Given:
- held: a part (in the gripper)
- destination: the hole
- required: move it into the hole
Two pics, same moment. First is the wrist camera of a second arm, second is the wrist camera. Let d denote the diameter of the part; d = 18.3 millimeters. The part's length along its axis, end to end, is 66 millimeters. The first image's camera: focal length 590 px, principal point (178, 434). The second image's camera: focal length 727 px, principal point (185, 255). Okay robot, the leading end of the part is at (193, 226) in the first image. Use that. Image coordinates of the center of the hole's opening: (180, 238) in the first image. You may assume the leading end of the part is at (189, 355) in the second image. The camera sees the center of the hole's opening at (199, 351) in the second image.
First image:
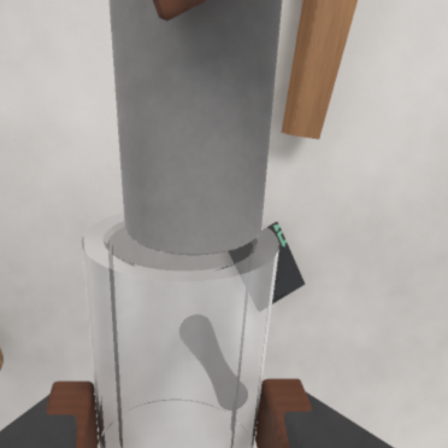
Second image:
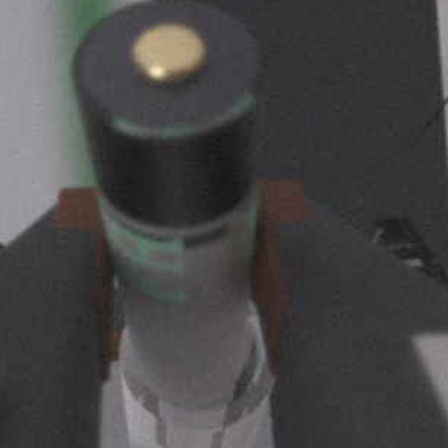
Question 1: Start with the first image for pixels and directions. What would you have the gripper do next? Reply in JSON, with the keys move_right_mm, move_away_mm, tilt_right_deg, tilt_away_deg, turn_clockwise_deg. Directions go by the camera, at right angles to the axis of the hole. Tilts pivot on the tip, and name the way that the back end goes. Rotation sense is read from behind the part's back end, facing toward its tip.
{"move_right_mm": -1.7, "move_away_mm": 1.7, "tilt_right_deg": 1, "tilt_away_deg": 4, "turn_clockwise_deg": 0}
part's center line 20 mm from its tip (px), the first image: (194, 50)
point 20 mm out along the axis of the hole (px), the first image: (183, 71)
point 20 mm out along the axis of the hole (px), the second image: (205, 297)
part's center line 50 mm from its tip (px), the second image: (176, 163)
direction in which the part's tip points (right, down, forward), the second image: [0.03, 0.54, 0.84]
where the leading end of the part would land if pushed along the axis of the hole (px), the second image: (189, 360)
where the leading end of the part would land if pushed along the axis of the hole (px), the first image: (192, 243)

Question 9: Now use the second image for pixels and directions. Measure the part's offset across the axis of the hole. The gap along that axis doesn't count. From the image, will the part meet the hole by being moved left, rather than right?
No

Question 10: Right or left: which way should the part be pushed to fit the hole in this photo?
It should be pushed to the right.
